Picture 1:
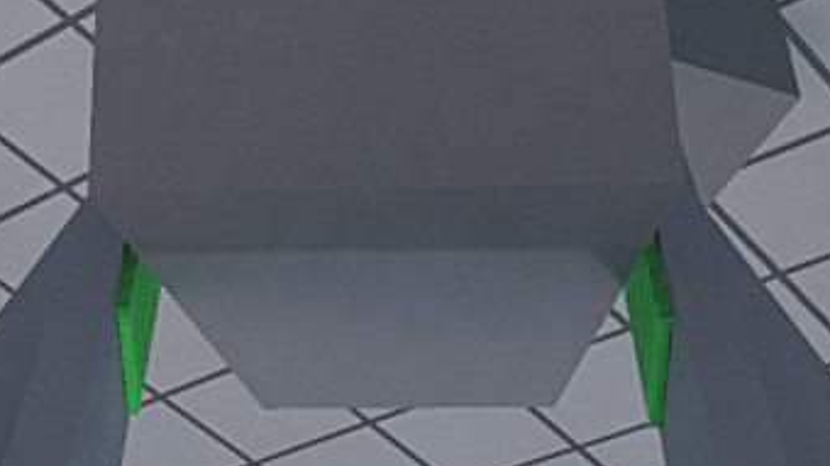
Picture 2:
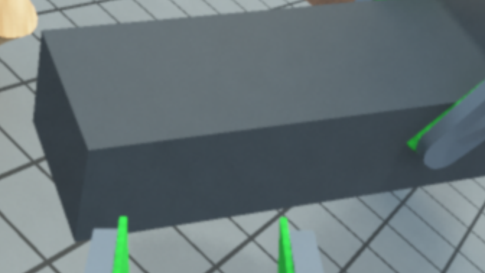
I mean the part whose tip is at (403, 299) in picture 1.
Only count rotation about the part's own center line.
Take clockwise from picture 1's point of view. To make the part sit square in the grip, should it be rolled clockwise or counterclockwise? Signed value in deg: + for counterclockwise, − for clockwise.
-2
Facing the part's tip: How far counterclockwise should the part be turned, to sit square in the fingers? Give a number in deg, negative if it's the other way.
2
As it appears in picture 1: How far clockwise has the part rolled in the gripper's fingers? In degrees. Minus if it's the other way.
-2
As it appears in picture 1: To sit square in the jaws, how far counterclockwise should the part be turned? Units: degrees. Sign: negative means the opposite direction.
-2
